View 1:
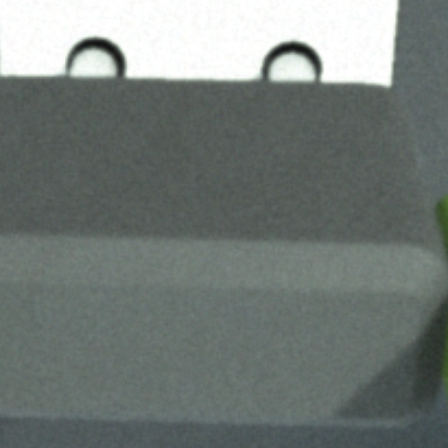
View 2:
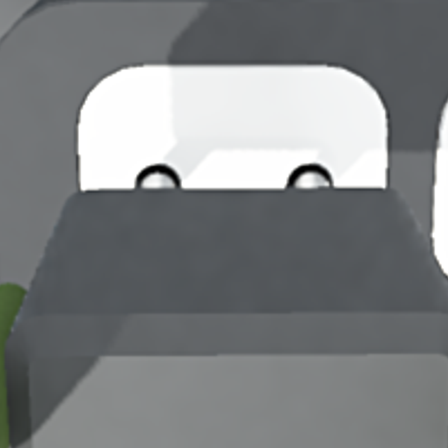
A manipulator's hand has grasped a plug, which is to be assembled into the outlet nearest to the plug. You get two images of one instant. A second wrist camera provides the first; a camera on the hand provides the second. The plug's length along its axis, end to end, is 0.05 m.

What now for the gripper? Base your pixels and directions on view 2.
It's lined up and straight, so guide it straight in.
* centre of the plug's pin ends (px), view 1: x=192, y=70
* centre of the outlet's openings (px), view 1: x=194, y=67
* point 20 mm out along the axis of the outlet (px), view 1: x=190, y=156
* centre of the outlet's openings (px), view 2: x=233, y=185
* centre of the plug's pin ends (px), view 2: x=234, y=188
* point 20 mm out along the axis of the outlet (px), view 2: x=235, y=251
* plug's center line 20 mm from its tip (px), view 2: x=236, y=255
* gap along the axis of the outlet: 1 mm
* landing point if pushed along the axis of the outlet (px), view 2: x=234, y=185
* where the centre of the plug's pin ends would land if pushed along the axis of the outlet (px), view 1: x=192, y=66
